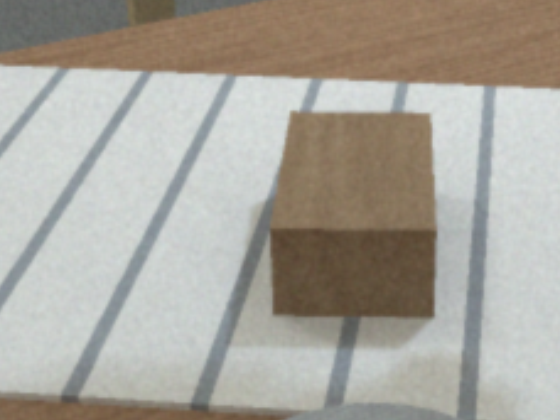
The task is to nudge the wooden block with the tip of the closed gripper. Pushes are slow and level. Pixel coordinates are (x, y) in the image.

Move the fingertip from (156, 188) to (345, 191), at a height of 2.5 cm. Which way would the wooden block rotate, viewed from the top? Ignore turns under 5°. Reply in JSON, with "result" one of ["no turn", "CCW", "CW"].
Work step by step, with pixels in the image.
In the image, it goes mostly right.
The center of mass is at (357, 207). Projected to the push's height, it's at (357, 191).
The push's line passes through the center of mass.
Pushing right, through the center of mass, slides it with almost no turn.
Answer: {"result": "no turn"}
